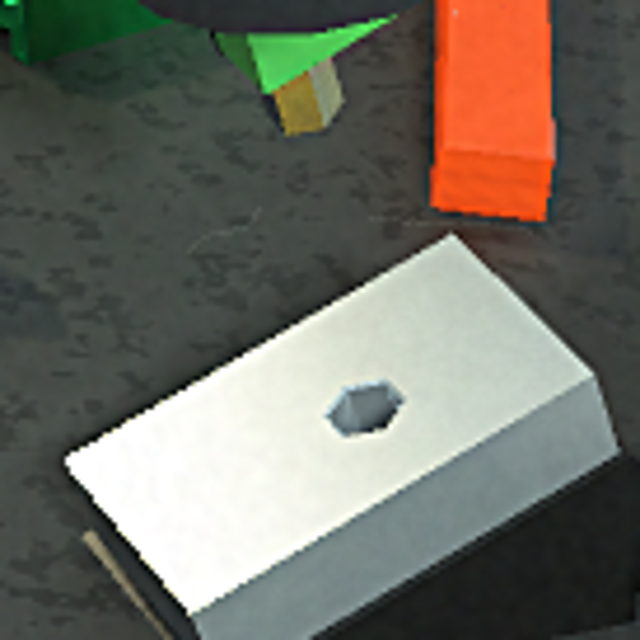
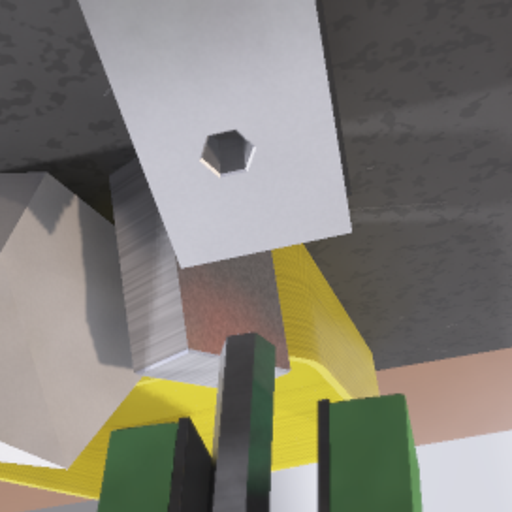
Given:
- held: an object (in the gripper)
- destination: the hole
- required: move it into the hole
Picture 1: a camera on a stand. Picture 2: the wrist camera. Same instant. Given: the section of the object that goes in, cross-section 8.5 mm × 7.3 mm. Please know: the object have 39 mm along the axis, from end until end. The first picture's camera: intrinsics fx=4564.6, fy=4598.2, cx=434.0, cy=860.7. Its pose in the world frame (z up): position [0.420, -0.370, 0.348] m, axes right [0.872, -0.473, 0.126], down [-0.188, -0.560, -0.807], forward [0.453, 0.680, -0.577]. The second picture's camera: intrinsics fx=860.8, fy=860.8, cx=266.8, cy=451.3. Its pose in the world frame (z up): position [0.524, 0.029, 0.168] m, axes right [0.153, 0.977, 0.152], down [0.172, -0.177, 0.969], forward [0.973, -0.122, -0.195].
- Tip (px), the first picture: (306, 111)
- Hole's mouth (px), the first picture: (364, 407)
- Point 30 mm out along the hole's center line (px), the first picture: (291, 206)
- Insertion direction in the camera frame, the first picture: [0.25, 0.65, 0.71]
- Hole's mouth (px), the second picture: (227, 153)
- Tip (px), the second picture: (248, 348)
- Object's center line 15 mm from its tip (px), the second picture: (242, 430)
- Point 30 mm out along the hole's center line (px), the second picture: (236, 275)
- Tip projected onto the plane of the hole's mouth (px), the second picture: (234, 178)
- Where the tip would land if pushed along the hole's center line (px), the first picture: (403, 385)

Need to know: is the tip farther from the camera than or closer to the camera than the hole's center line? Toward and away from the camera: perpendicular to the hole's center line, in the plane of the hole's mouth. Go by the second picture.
Farther

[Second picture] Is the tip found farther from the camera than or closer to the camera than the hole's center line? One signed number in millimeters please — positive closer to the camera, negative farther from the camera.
-5.1

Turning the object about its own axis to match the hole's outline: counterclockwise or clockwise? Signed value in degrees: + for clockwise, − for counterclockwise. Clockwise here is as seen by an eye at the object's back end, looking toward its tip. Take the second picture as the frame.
+3

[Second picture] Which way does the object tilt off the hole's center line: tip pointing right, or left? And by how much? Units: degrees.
6° right

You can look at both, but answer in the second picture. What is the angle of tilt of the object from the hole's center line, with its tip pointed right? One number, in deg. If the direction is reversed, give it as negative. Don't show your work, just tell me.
+6

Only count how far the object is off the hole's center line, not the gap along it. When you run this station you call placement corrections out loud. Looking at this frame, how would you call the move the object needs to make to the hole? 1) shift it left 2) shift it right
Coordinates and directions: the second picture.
1

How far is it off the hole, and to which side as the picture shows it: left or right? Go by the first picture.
5.0 mm to the right

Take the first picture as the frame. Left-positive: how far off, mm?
-5.0 mm
